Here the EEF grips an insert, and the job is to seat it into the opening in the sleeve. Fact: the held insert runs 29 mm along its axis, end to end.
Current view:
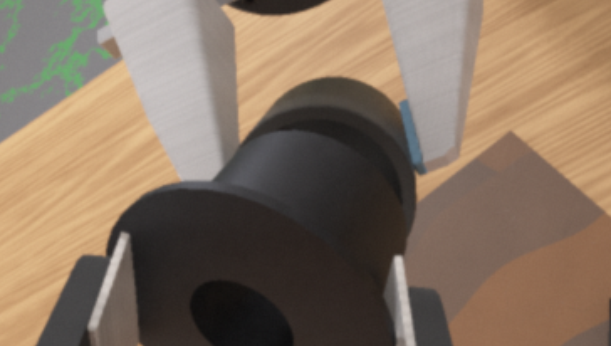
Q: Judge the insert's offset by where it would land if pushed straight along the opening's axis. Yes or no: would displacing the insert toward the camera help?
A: No

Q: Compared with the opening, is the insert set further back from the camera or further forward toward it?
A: Further forward

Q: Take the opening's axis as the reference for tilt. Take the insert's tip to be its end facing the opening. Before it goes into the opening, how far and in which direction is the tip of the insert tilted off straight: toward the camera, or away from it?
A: 18.8° toward the camera

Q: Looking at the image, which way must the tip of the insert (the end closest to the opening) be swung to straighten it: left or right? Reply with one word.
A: left

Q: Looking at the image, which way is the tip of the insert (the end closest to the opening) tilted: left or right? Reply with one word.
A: right
